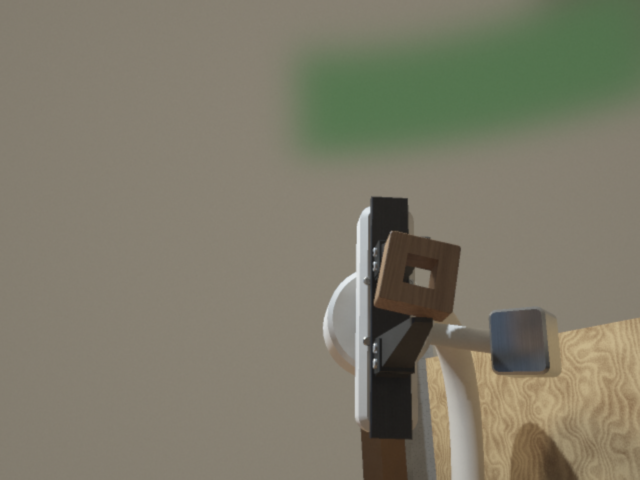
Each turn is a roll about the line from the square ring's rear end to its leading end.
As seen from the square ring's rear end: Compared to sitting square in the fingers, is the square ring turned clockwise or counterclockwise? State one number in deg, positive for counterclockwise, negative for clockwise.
11

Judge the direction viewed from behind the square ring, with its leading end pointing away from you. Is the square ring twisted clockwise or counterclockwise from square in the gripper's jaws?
counterclockwise

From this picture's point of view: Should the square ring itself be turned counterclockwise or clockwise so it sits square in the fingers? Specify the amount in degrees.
counterclockwise, 11°
